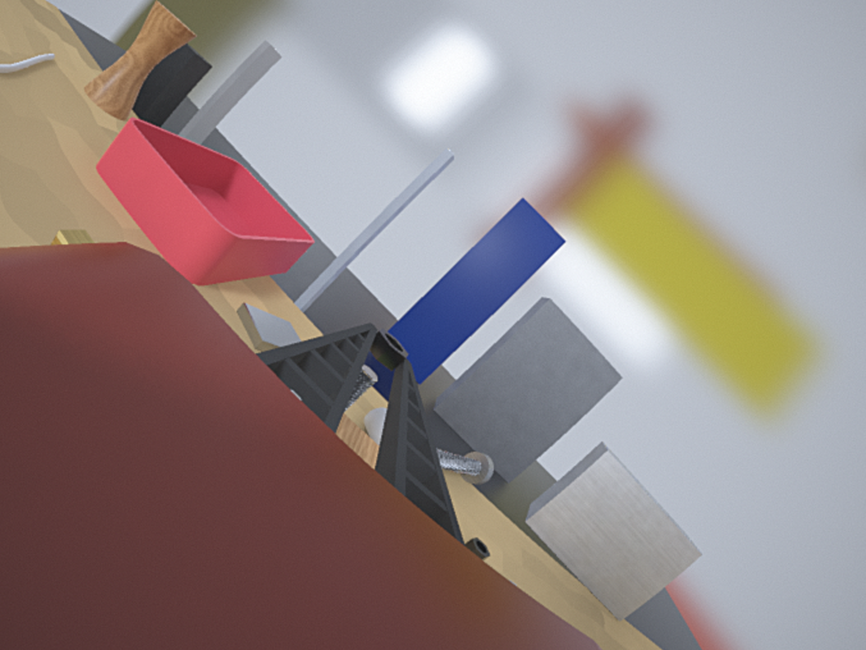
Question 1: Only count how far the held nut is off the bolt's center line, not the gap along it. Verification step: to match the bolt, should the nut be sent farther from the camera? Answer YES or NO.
YES
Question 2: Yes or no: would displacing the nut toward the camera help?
No
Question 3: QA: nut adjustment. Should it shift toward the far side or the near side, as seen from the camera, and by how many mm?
Far side, 3.6 mm
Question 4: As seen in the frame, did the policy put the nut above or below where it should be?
Above
